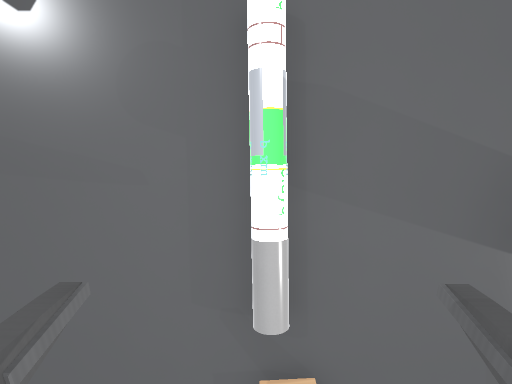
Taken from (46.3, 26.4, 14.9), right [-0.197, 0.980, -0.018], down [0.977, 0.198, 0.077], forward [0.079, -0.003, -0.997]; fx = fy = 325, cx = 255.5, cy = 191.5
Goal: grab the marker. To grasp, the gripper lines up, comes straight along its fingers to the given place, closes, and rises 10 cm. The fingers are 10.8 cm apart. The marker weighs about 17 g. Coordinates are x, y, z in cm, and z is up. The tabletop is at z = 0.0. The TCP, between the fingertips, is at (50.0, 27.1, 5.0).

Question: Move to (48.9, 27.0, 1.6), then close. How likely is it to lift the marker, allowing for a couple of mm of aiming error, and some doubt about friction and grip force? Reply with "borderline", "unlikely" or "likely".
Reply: unlikely

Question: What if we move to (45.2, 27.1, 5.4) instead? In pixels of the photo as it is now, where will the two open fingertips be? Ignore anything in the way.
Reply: (109, 134) and (484, 133)

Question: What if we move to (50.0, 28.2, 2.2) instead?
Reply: (153, 266) and (426, 267)

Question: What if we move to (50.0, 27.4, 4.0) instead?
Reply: (114, 277) and (429, 279)
